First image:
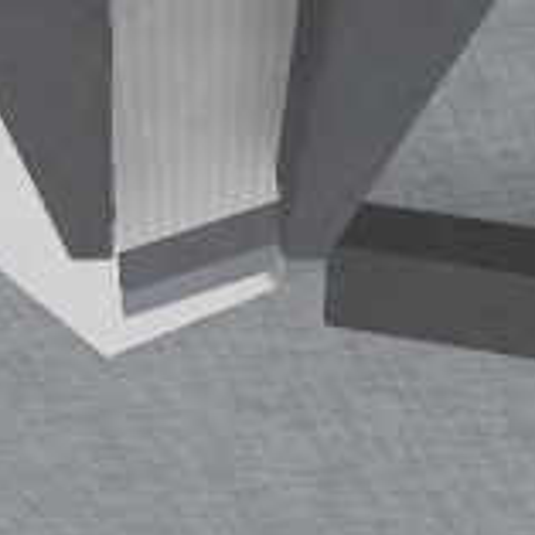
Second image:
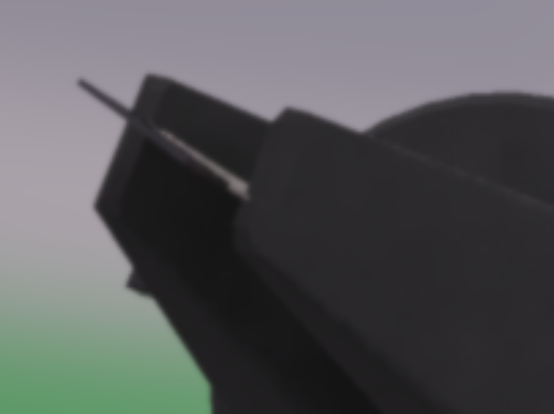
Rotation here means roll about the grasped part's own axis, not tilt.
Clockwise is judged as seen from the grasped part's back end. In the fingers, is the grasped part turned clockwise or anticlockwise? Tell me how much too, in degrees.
anticlockwise, 19 degrees
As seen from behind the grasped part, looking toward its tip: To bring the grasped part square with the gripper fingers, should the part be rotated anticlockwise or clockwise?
clockwise
